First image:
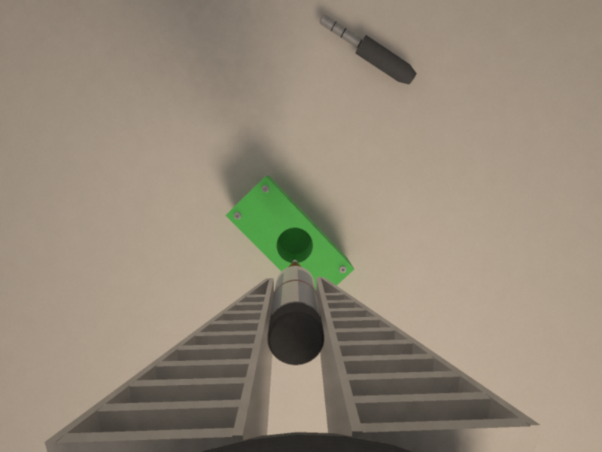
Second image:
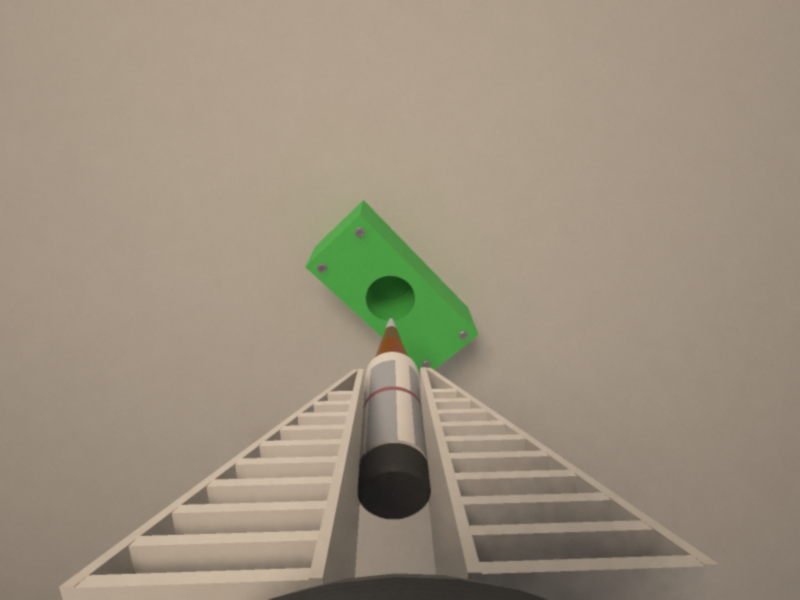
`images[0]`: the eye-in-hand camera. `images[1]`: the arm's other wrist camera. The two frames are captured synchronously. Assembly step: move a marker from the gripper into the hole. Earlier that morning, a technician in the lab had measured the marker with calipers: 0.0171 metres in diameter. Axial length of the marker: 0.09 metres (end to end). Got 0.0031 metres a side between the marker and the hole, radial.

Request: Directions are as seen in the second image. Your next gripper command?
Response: Shift the marker 2.8 mm farther from the camera. Then slide it straight in.
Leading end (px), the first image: [294, 261]
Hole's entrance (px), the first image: [294, 245]
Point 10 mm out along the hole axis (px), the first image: [294, 249]
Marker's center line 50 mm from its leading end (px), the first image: [295, 293]
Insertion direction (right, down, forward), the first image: [-0.03, -0.15, 0.99]
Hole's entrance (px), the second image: [390, 298]
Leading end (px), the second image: [391, 320]
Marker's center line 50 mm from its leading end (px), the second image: [392, 393]
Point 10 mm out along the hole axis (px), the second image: [390, 307]
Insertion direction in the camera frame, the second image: [-0.03, -0.40, 0.92]
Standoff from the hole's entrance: 28.1 mm
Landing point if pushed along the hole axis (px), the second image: [390, 293]
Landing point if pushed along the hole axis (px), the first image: [294, 249]

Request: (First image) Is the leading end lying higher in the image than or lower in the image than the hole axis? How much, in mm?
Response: Lower, 2.8 mm

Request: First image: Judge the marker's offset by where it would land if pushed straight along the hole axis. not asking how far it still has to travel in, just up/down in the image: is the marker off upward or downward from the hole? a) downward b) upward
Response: a
